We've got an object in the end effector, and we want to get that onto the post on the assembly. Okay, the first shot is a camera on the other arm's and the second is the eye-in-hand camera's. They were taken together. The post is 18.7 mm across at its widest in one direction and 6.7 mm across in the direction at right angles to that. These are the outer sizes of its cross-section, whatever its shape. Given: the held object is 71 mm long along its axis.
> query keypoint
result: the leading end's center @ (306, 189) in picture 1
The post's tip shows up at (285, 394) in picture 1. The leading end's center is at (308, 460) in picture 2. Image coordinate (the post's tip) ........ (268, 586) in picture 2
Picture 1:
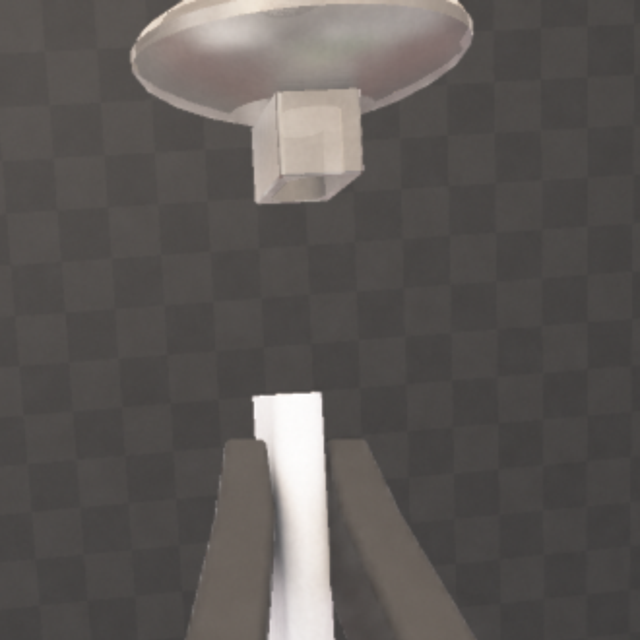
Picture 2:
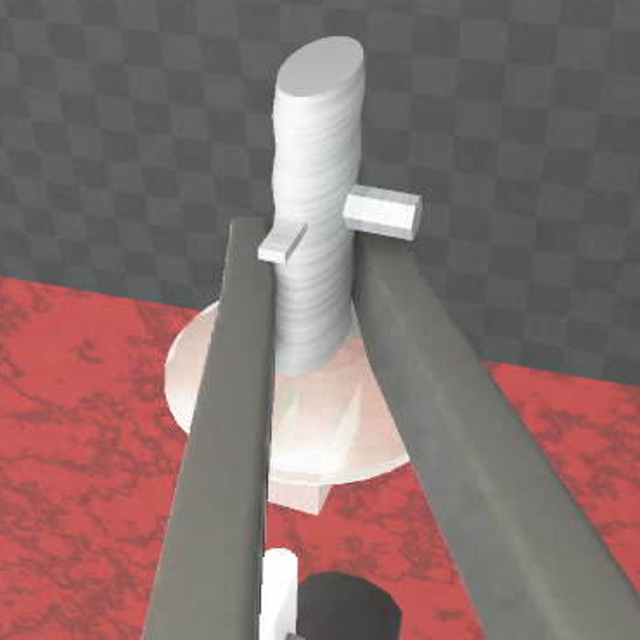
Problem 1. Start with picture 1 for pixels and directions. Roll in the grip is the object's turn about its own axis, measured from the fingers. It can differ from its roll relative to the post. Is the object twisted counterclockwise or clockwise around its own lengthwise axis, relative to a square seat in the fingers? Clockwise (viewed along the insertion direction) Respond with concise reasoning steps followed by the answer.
Across its leading end, its midline runs from (266, 191) to (345, 187)
Square in the fingers, that would run from (273, 188) to (338, 190)
So it's rolled about 25° clockwise
Final answer: Clockwise
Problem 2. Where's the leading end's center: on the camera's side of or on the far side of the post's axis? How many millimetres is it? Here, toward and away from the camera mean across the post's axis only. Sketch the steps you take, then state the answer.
Picture 1: leading end at (306, 189), post at (285, 394)
Picture 2: leading end at (308, 460), post at (268, 586)
Let g be the gap along the axis, d the offset away from picture 1's camera, and s the offset to the right in picture 1
s ≈ 4.2 mm
In picture 1 it looks 27.9 mm out along the axis: 1.0 g = 27.9
In picture 2 it looks 20.1 mm out along the axis: 0.66 g + 0.65 d - 0.38 s = 20.1
Solving: g = 27.9 mm, d = 5.0 mm
Final answer: Far side, 5.0 mm
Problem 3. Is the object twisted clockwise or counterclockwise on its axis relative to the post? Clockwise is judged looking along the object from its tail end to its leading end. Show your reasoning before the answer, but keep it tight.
Across its leading end, its midline runs from (266, 191) to (345, 187)
Matched to the post, that would run from (267, 191) to (345, 187)
So it's rolled about 2° clockwise
Final answer: Clockwise
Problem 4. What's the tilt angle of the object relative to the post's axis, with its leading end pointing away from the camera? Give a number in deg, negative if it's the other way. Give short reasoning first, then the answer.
Leading end at (306, 189)
20 mm back along its center line: (298, 41)
If it were straight, that would be at (298, 41)
The difference has a component of 0.0 px away from the camera
At about 2.0 px/mm, that's 0.0 / 2.0 = 0.0 mm
Its tail end leans asin(0.0 / 20) = 0° that way
Final answer: 0
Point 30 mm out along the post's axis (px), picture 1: (273, 170)
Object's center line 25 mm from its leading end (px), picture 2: (312, 339)
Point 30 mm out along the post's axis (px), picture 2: (270, 460)
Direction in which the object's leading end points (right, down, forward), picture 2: [0.03, 0.86, 0.52]
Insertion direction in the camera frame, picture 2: [0.03, 0.86, 0.52]
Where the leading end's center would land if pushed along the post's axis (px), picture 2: (304, 577)
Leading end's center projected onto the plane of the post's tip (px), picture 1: (317, 392)
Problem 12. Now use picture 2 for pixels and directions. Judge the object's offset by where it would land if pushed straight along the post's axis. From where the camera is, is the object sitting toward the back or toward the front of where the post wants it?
back
